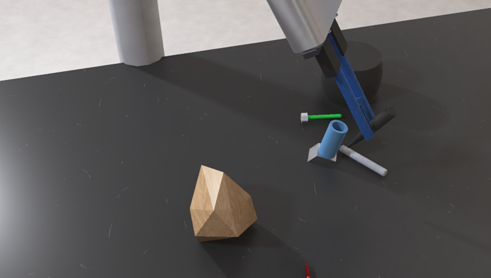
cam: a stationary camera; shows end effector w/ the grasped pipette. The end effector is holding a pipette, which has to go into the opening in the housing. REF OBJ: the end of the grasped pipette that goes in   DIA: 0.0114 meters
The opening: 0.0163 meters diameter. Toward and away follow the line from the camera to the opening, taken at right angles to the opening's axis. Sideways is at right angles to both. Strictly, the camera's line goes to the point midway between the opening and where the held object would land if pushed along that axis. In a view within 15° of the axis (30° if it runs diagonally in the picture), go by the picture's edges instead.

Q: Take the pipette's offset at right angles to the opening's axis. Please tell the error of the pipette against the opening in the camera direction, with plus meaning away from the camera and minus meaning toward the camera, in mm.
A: -38 mm

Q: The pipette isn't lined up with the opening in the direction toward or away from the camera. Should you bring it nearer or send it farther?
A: Farther

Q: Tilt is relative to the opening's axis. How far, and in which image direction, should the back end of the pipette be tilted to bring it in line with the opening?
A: 19° to the left

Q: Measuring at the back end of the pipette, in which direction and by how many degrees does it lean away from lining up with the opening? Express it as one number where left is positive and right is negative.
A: -19°

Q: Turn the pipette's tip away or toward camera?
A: toward

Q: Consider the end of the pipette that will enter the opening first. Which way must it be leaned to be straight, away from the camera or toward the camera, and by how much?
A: Toward the camera, 3°

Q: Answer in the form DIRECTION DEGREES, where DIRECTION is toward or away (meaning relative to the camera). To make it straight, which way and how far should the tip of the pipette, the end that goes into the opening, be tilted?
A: toward 3

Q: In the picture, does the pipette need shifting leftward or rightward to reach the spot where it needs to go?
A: It needs shifting leftward.

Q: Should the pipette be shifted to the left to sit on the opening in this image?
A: Yes
